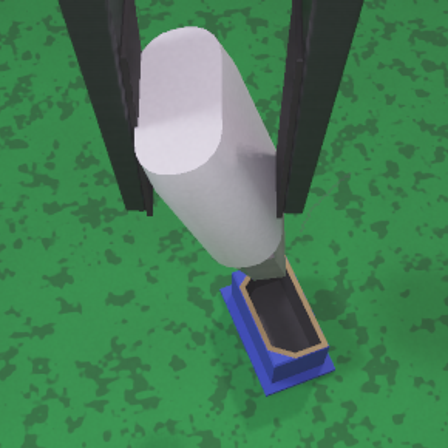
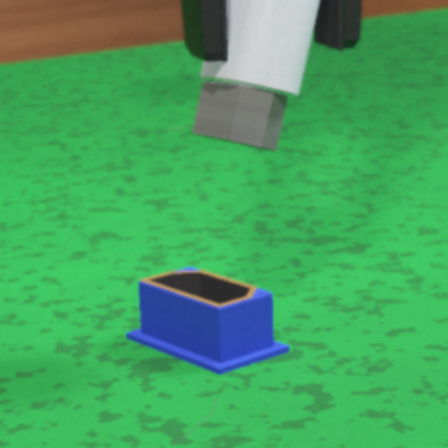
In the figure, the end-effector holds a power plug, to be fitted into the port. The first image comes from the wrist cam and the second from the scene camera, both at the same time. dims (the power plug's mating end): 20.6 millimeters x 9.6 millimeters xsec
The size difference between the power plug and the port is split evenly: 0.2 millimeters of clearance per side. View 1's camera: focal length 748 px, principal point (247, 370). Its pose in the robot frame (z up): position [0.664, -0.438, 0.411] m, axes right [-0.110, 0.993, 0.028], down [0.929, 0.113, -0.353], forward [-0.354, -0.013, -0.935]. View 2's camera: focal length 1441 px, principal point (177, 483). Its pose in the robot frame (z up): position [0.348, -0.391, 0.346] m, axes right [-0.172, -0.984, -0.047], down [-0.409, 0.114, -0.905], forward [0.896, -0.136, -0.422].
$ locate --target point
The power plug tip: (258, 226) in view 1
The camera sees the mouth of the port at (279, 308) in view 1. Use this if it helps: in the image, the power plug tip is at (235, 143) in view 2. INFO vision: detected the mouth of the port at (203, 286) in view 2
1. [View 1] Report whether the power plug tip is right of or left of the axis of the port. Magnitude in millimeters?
left, 6 mm
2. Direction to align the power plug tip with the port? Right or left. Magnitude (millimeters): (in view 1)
right, 6 mm
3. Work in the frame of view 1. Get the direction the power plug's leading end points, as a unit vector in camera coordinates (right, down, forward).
[0.27, 0.23, 0.93]
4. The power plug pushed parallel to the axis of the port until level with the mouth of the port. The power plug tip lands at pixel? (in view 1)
(253, 291)
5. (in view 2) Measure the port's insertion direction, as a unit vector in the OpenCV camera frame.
[0.05, 0.91, 0.42]
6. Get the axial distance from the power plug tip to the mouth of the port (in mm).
26 mm
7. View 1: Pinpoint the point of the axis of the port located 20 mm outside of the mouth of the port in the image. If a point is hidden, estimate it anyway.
(287, 262)
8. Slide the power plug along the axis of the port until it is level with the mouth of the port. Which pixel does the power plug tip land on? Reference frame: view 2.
(240, 288)
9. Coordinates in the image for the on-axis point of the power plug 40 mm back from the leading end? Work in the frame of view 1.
(178, 100)
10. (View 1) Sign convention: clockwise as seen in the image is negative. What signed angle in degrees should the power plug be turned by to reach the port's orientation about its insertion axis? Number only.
22
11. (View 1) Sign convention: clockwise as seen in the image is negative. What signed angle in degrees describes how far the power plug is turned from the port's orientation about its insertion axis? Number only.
-22
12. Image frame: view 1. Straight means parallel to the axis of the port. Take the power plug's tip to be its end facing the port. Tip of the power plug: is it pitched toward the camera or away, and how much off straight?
Away, 9°
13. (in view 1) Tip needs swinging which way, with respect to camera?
Toward the camera.
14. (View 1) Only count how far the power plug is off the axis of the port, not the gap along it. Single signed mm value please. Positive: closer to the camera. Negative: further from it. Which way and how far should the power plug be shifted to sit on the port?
3
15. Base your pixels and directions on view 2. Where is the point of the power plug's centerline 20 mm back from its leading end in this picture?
(261, 24)
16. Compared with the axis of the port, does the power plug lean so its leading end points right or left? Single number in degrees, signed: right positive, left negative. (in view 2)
-15
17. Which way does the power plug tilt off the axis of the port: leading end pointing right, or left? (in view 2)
left
